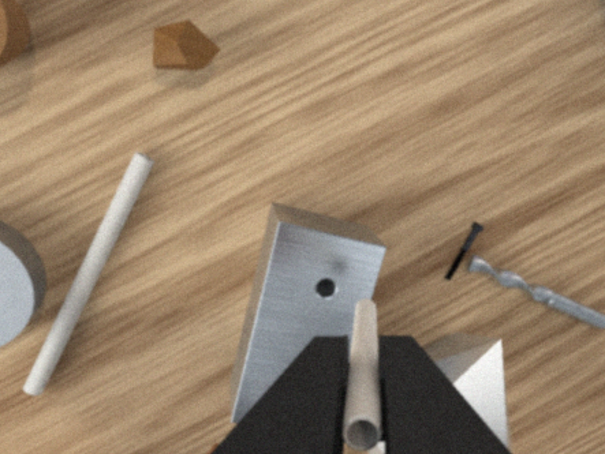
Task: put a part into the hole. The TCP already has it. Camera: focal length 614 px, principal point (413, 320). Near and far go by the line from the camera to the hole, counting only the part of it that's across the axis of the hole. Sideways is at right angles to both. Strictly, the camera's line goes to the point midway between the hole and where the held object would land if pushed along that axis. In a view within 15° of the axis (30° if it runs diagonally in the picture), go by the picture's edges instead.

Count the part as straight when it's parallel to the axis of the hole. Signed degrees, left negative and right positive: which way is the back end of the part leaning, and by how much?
-7°

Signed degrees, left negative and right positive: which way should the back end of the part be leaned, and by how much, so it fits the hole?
+7°

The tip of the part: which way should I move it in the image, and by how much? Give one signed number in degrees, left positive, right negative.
7°

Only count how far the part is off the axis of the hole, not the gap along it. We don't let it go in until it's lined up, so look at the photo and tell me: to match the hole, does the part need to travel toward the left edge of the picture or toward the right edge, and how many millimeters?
Toward the left edge, 8.1 mm

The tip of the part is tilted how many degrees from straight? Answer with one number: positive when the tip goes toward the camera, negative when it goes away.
-13°
